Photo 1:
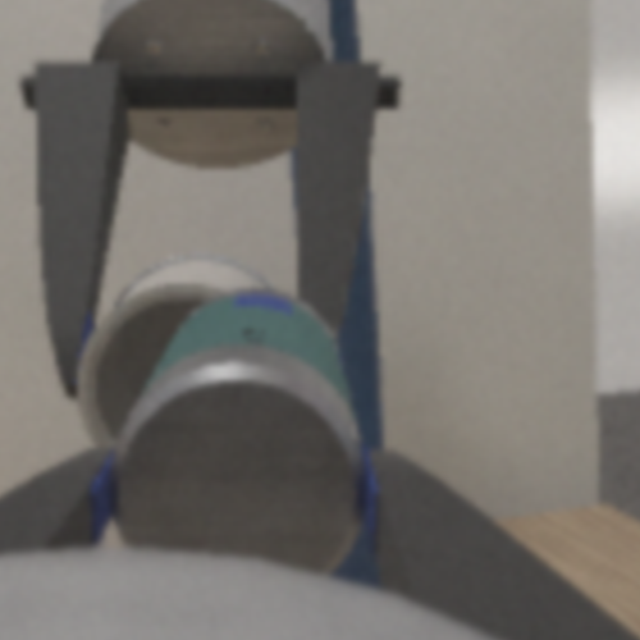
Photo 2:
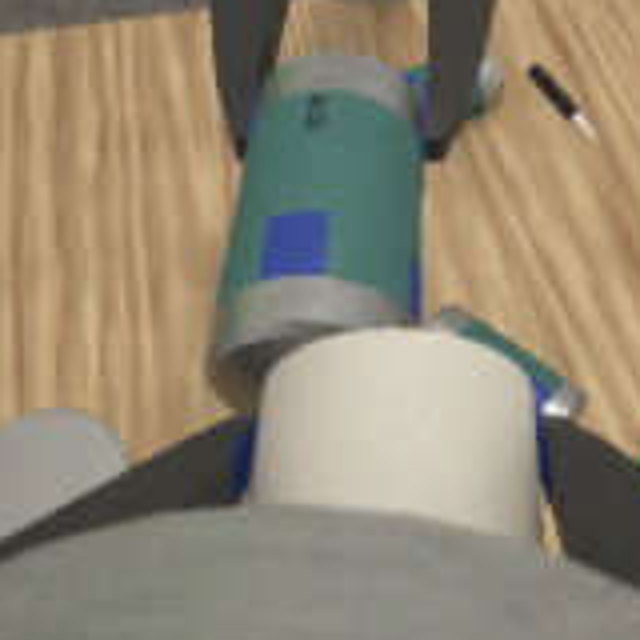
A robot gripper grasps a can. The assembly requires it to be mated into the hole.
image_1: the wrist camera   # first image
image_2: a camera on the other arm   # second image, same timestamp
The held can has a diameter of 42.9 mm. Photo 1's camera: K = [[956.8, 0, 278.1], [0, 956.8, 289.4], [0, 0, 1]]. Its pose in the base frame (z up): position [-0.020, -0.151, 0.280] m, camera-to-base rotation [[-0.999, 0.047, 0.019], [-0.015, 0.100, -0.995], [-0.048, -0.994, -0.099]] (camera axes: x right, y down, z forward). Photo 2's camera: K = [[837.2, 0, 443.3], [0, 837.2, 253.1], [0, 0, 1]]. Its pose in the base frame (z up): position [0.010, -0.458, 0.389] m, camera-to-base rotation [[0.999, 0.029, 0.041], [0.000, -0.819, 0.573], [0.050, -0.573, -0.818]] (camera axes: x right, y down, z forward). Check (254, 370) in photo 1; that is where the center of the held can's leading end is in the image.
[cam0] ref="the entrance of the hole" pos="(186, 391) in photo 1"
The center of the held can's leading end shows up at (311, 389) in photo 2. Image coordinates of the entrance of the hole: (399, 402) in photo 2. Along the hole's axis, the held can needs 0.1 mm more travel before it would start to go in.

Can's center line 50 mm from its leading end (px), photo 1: (245, 434)
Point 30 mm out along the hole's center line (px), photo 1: (171, 428)
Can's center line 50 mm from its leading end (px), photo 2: (331, 202)
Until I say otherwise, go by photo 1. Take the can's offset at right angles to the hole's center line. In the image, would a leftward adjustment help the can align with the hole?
Yes
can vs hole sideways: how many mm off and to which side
15 mm, right
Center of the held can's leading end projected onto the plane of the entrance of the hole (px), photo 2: (311, 390)
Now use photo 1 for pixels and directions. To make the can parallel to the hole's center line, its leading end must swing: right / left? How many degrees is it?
0.0°
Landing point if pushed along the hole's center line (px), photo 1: (254, 370)
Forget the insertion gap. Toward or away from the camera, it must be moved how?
Away from the camera
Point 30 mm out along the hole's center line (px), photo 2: (402, 284)
